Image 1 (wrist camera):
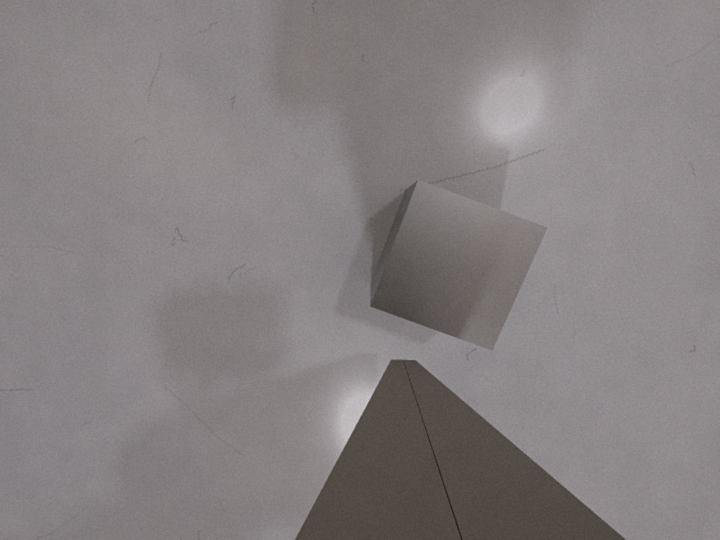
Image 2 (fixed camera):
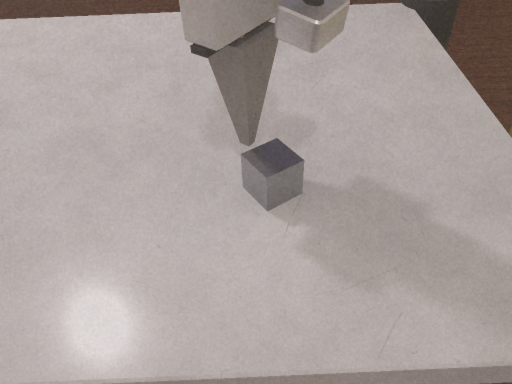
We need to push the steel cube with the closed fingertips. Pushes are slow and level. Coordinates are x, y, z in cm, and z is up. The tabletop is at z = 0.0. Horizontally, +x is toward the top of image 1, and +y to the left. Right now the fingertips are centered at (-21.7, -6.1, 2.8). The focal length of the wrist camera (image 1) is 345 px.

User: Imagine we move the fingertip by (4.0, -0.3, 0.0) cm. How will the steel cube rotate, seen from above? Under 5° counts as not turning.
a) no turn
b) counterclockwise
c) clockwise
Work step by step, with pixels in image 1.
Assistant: The push goes from (402, 373) to (415, 253).
In image 1, it goes mostly up.
The center of mass is at (442, 259). Projected to the push's height, it's at (448, 263).
The push's line passes left of the center of mass.
Pushing up, left of the center of mass, turns it clockwise.
Answer: c
